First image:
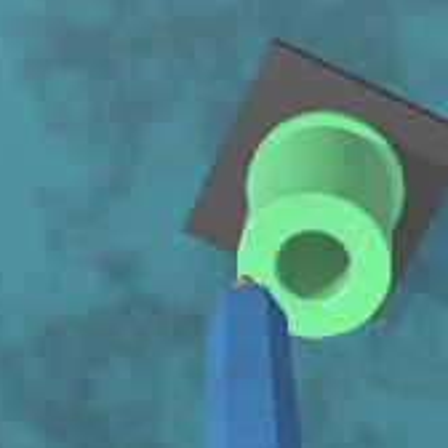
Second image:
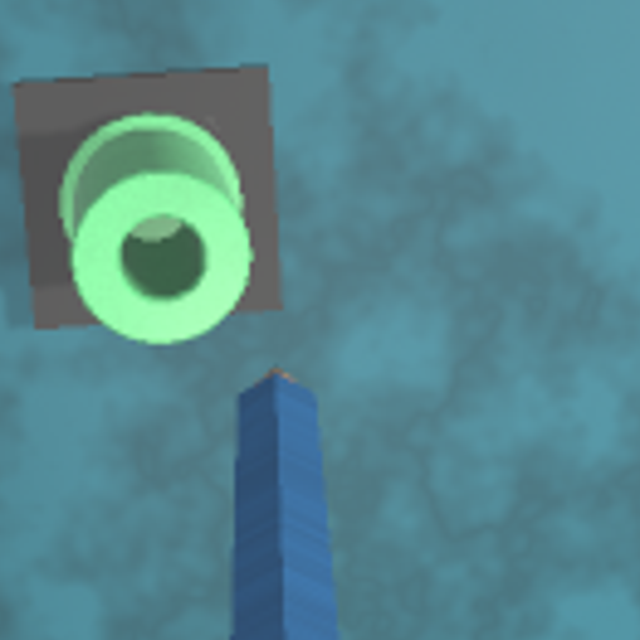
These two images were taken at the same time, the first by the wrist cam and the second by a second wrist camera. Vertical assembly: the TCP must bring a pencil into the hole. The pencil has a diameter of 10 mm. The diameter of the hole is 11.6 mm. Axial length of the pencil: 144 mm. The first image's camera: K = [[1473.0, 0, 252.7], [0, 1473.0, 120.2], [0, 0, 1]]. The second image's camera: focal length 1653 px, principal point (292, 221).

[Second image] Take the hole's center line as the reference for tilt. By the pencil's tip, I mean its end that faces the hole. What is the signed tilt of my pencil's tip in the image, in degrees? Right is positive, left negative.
6°
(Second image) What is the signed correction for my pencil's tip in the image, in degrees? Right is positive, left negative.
-6°
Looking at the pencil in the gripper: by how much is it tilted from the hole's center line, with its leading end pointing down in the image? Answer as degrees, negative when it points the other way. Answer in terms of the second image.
-3
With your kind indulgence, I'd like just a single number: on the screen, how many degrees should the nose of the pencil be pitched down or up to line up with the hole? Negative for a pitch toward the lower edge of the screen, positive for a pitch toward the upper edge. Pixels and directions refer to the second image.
-3°
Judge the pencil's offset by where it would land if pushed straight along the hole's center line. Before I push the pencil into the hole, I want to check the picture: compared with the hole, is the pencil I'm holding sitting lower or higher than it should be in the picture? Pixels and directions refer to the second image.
lower
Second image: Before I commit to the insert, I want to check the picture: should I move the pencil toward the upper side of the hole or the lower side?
Move it toward the upper side in the picture.
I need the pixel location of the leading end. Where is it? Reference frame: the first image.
(245, 277)
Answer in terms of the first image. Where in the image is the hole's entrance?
(314, 267)
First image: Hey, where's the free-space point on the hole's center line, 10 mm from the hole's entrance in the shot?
(310, 292)
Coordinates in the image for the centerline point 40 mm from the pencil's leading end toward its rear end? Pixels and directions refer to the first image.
(251, 416)
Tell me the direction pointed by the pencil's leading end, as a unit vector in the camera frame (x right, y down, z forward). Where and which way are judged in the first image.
[-0.02, -0.27, 0.96]
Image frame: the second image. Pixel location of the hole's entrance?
(161, 258)
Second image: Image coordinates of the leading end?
(275, 371)
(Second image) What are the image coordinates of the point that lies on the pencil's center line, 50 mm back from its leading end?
(282, 569)
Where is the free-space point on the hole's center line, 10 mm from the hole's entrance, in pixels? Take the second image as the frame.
(164, 276)
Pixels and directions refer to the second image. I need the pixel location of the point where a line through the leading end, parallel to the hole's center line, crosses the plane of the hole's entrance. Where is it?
(249, 300)
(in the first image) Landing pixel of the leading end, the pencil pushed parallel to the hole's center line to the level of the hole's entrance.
(265, 198)
